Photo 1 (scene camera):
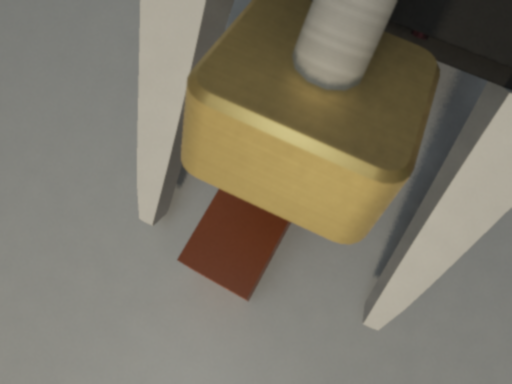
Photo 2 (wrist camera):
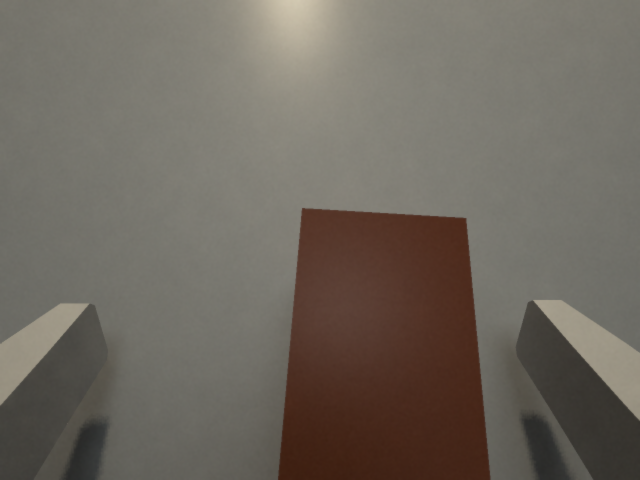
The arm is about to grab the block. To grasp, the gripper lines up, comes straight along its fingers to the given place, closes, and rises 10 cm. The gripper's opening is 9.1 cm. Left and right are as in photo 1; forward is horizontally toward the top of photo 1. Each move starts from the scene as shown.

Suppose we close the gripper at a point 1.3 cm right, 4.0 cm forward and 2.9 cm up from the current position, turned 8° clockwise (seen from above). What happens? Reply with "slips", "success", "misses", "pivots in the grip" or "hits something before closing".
misses

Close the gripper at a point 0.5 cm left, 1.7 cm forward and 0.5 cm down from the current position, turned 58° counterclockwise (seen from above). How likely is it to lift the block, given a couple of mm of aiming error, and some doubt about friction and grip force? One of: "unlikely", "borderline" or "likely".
borderline

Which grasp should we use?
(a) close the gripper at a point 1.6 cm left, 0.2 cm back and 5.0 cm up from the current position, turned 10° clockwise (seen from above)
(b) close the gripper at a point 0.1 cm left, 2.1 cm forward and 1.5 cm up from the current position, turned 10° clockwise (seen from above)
(b)

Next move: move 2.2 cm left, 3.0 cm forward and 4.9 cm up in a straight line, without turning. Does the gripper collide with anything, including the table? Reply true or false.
false

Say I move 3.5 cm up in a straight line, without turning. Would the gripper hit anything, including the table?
No

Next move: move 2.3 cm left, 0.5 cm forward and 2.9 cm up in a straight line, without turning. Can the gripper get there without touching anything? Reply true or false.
true
